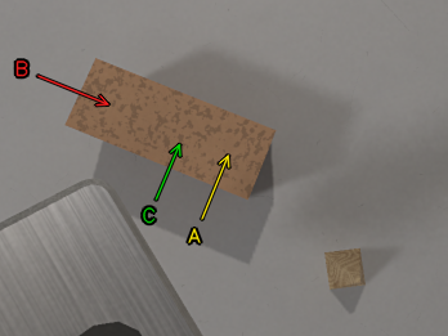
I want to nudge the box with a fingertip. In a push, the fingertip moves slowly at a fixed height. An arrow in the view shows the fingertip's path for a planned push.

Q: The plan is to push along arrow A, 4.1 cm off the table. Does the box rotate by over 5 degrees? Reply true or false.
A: true
